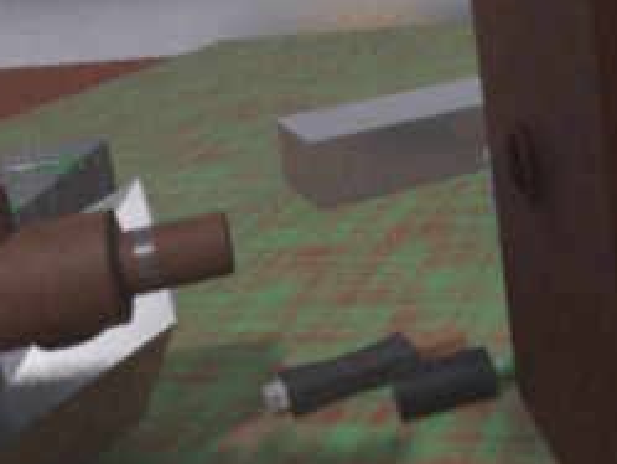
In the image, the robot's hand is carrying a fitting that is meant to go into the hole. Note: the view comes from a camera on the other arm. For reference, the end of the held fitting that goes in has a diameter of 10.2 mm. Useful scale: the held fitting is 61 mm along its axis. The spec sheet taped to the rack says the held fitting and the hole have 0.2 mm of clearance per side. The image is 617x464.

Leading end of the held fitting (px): (229, 242)
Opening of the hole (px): (516, 166)
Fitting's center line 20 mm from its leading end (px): (92, 271)
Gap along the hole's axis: 47.2 mm
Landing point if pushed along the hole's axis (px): (520, 186)
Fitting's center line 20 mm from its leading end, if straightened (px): (91, 268)
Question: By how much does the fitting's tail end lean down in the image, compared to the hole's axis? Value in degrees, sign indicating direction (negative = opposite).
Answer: 1
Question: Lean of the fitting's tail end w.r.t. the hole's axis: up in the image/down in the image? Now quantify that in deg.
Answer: Down, 1°
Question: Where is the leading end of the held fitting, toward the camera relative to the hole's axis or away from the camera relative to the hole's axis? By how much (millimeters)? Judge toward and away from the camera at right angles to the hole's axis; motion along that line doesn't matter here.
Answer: Toward, 0.3 mm
